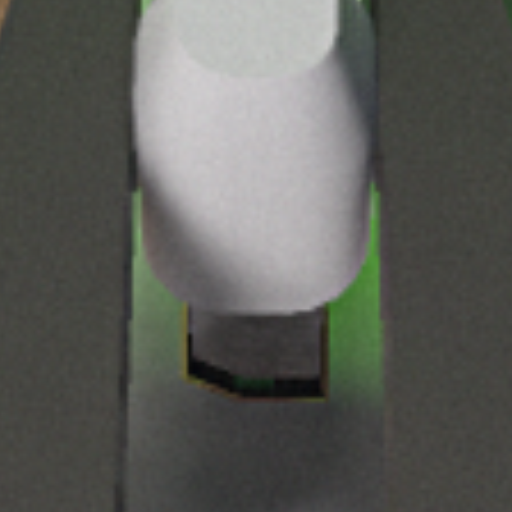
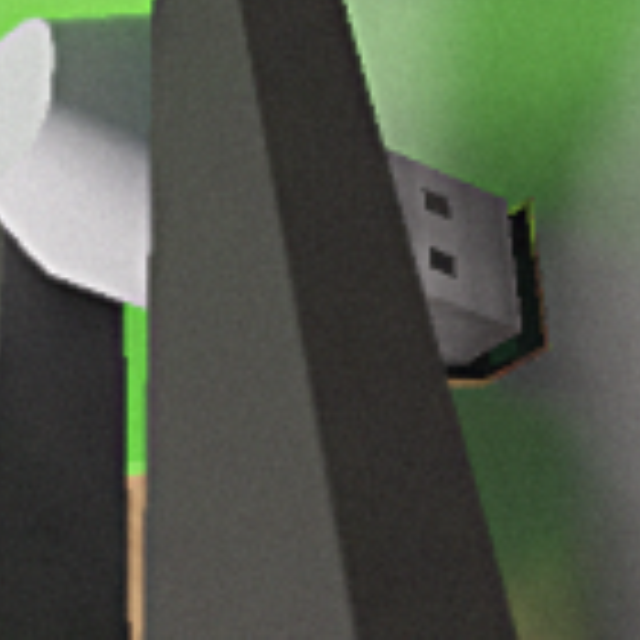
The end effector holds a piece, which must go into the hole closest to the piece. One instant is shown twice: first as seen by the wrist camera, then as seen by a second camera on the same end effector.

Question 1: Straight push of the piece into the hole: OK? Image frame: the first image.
Yes. It's lined up and straight, so push it straight in.
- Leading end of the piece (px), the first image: [255, 313]
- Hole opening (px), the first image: [254, 327]
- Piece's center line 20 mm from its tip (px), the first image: [255, 131]
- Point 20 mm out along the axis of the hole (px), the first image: [254, 146]
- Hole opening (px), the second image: [487, 302]
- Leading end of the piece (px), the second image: [472, 292]
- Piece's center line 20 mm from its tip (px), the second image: [189, 177]
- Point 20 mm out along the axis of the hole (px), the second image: [205, 187]
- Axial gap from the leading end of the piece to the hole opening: 1.1 mm
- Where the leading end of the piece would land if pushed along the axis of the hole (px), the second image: [487, 298]
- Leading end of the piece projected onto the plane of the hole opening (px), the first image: [255, 322]
